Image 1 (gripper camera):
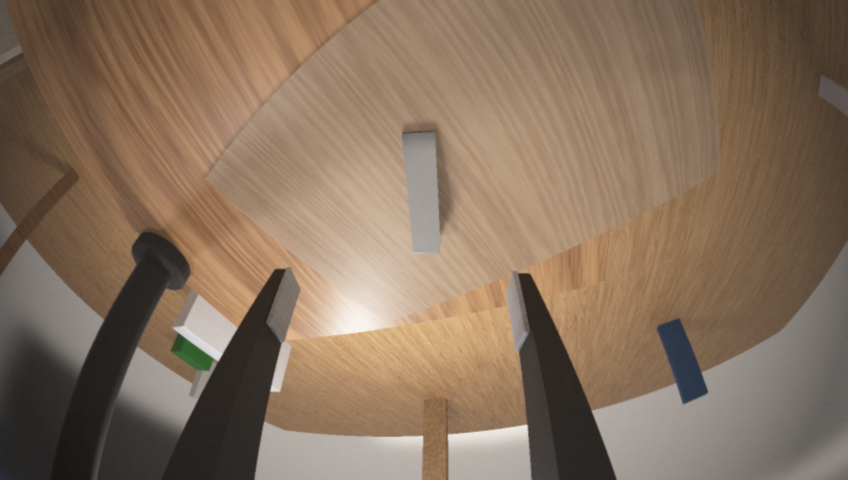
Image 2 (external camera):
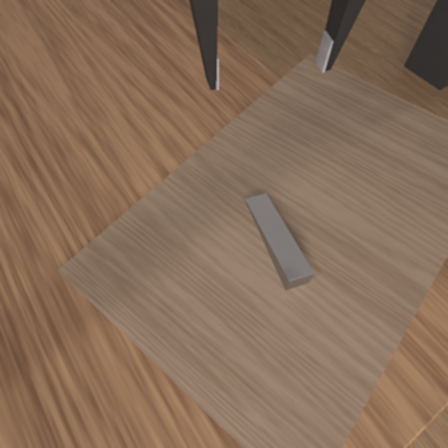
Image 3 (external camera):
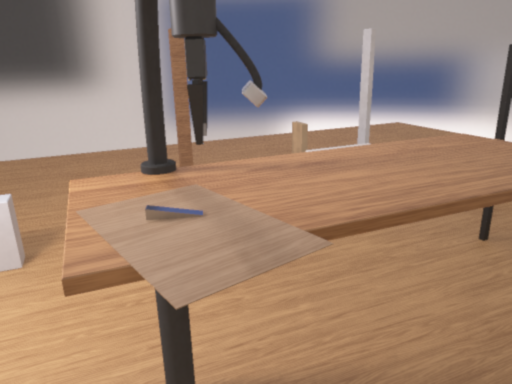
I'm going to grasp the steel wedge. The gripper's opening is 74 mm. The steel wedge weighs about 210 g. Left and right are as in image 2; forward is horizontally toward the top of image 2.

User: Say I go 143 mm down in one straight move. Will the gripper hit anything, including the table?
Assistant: Yes.
